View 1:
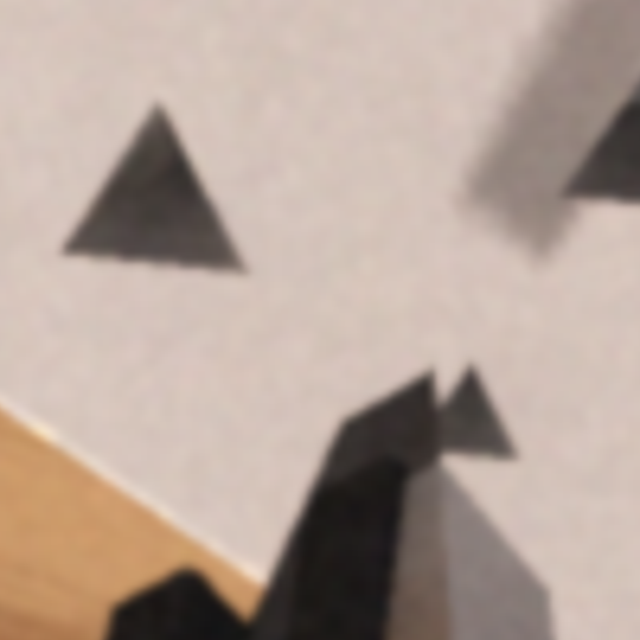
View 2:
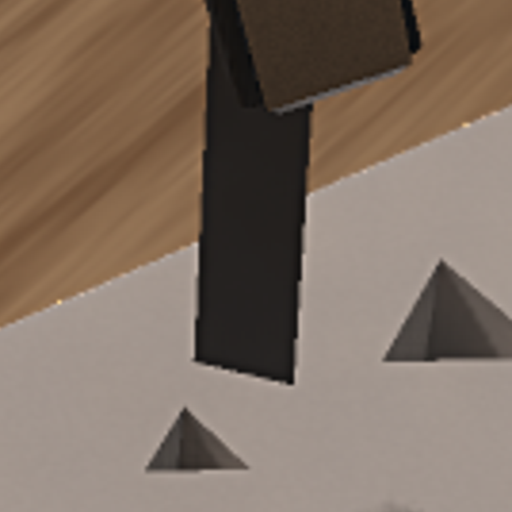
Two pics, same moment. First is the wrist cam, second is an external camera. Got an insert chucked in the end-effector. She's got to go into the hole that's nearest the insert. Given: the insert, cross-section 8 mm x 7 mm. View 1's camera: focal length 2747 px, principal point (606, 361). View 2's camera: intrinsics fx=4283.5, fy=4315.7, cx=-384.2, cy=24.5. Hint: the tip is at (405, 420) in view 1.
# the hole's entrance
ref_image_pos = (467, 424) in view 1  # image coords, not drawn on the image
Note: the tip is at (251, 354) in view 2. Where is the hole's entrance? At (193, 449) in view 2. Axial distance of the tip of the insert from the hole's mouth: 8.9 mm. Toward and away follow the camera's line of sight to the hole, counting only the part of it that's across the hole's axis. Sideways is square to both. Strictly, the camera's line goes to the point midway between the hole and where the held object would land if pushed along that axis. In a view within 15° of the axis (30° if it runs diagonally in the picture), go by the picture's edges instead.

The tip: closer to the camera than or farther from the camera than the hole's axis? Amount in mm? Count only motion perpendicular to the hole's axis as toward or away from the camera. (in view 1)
Closer, 1.3 mm
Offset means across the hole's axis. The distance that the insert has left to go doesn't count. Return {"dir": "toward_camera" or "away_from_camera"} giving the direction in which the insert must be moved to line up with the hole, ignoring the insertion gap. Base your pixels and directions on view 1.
{"dir": "away_from_camera"}
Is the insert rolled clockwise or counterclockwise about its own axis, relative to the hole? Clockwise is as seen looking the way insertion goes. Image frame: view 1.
Clockwise
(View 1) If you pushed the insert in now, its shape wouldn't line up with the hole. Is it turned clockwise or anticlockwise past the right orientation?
It's turned clockwise past it.
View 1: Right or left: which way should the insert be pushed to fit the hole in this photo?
It should be pushed to the right.
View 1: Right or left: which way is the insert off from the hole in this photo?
It's off to the left.
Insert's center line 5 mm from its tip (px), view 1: (395, 445)
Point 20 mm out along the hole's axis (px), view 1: (415, 517)
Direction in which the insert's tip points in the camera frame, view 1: [0.07, -0.33, 0.94]
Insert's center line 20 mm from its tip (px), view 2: (262, 161)
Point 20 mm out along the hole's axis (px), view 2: (215, 256)
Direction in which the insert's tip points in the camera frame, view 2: [0.05, 0.77, 0.64]
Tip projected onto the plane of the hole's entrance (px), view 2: (241, 437)
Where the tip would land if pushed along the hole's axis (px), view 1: (429, 383)
